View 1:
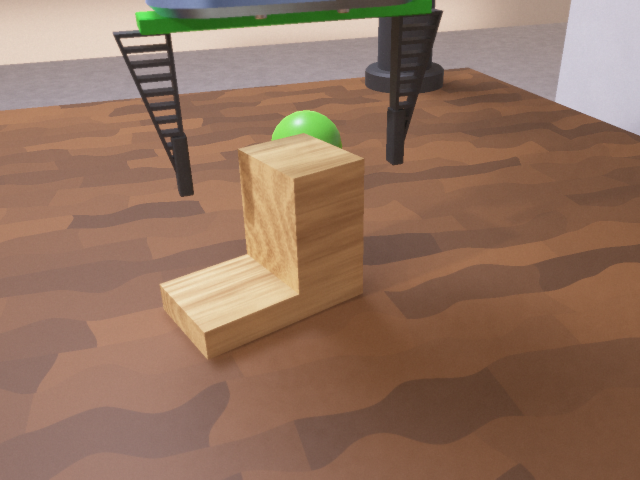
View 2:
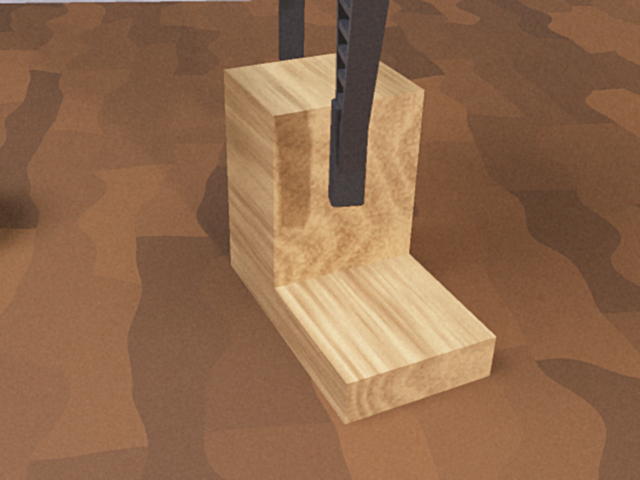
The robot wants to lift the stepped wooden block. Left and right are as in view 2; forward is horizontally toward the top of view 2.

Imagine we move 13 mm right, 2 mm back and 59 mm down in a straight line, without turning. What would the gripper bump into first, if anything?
The stepped wooden block
